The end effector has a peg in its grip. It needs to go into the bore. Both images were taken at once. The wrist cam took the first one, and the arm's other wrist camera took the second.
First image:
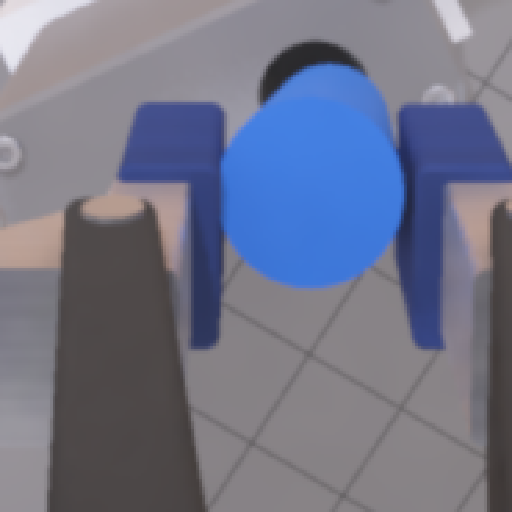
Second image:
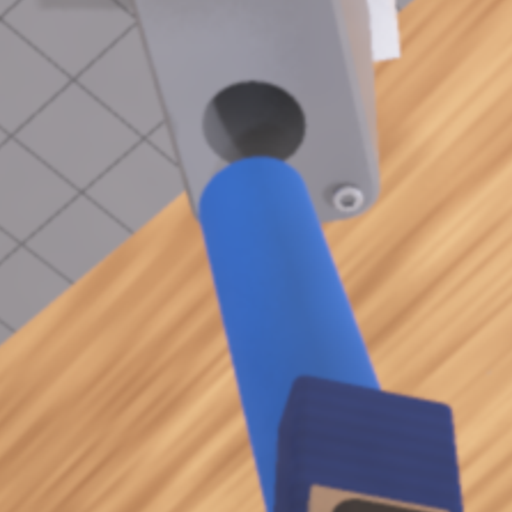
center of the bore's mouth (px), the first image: (315, 95)
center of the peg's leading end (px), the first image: (329, 125)
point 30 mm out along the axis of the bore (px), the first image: (323, 164)
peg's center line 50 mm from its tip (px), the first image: (317, 165)
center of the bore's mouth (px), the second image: (254, 125)
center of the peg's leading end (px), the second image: (253, 204)
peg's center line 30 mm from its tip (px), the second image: (296, 348)
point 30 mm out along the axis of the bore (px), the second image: (241, 249)
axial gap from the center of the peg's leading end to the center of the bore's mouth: 18.0 mm
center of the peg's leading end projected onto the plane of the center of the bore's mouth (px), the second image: (260, 134)
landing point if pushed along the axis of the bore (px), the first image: (324, 87)

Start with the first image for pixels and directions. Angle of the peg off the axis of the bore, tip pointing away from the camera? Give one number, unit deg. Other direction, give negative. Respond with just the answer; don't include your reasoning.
13

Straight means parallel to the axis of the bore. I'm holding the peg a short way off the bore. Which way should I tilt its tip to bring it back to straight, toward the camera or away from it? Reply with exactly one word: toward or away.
toward

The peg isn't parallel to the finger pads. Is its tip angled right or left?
right

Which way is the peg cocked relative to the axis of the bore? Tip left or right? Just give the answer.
right

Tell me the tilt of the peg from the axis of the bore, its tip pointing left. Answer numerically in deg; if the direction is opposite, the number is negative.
-2

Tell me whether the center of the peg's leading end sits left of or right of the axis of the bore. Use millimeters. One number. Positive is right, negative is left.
1.5

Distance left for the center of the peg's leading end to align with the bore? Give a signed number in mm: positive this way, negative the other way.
1.5

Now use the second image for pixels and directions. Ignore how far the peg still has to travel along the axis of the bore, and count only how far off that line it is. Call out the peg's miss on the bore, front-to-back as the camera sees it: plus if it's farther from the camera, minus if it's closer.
+1.5 mm

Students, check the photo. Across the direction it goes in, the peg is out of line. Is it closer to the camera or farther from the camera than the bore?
Farther
